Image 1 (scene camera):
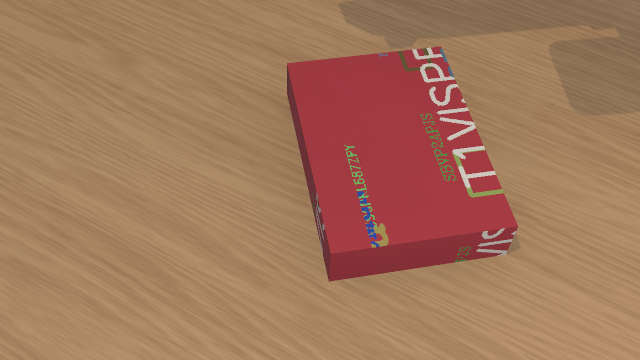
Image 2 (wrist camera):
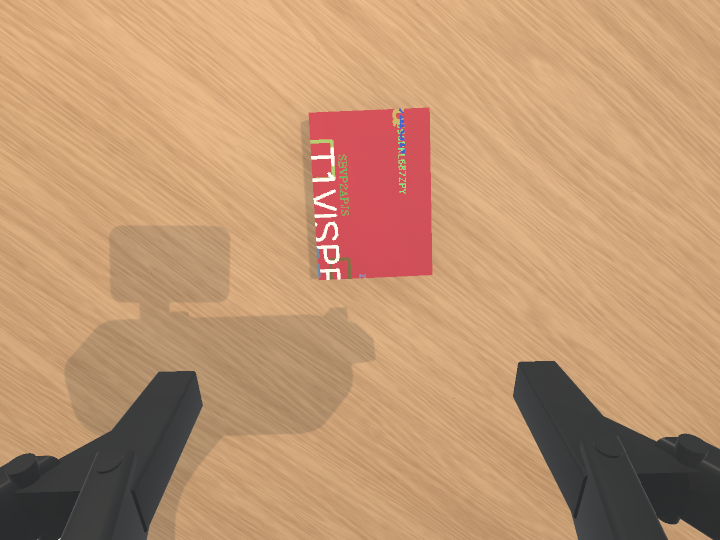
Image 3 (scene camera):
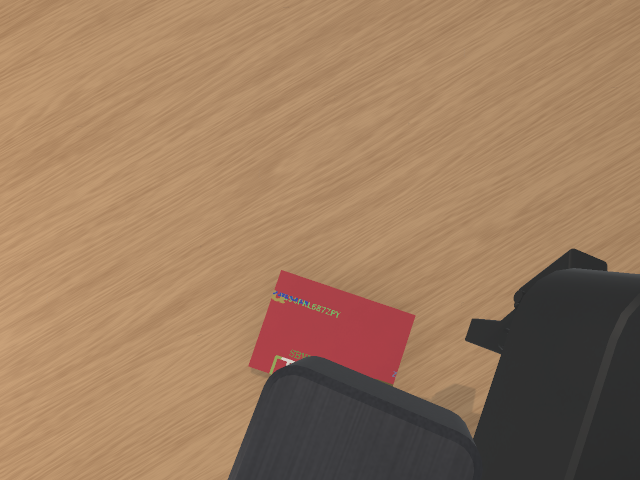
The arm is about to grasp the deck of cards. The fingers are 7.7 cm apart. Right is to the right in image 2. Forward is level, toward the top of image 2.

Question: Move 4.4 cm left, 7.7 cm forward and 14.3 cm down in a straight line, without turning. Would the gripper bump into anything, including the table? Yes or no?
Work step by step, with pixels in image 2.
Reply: Path of the gripper's tip: (358, 384) to (272, 137)
Height above the table: 14.9 cm to 0.6 cm
After 15.3 cm, a finger hits the deck of cards at (368, 156).
Answer: Yes
